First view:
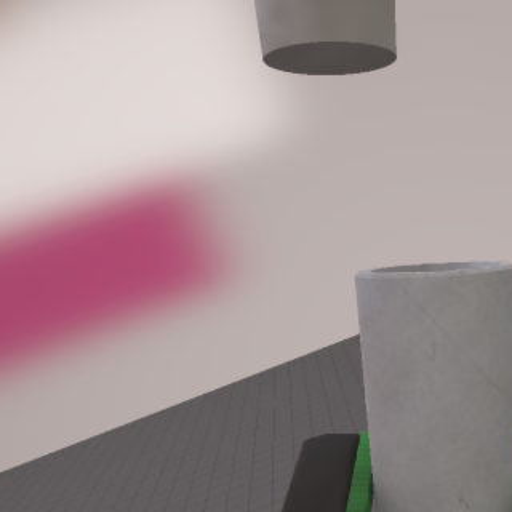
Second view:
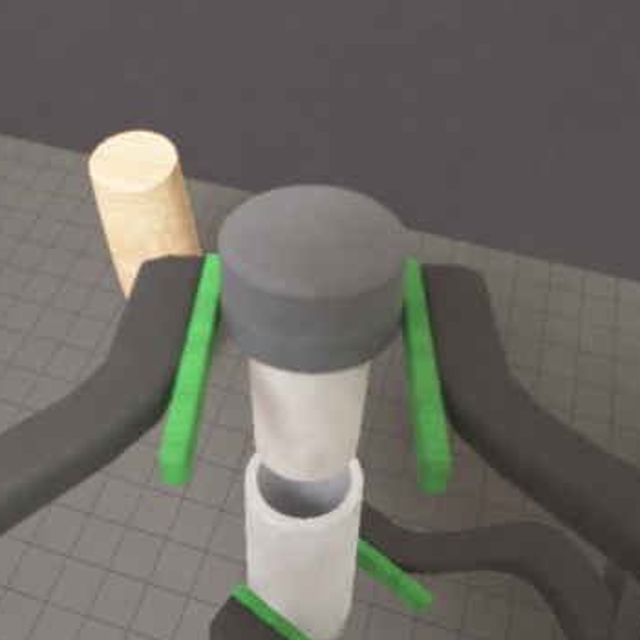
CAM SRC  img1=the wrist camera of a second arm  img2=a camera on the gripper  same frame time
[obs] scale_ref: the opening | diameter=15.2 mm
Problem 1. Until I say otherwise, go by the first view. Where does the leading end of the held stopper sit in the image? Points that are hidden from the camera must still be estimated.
(330, 60)
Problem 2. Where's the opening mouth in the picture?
(435, 267)
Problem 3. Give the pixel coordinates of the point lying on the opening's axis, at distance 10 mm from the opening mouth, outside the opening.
(429, 177)
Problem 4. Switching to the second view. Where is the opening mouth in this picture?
(304, 476)
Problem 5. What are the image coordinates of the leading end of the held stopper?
(306, 438)
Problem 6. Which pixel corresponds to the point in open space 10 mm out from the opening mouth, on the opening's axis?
(305, 434)
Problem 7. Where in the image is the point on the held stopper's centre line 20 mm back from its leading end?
(310, 322)
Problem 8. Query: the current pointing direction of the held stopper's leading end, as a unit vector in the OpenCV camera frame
[-0.04, 0.83, 0.55]
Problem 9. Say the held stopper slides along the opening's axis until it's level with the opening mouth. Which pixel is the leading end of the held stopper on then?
(303, 536)
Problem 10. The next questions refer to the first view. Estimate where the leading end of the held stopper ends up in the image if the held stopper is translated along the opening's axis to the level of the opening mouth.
(350, 274)
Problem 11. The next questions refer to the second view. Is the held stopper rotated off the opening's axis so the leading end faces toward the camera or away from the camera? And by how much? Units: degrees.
0°
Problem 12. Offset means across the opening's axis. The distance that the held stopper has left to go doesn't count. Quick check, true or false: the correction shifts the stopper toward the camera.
False
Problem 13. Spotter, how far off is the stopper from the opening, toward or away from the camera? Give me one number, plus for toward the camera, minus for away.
+11 mm
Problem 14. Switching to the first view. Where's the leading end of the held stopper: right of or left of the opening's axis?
Left
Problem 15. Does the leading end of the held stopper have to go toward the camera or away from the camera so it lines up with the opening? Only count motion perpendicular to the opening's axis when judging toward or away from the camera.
Away
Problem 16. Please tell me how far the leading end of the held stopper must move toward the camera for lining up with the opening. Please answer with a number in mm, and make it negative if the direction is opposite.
-4
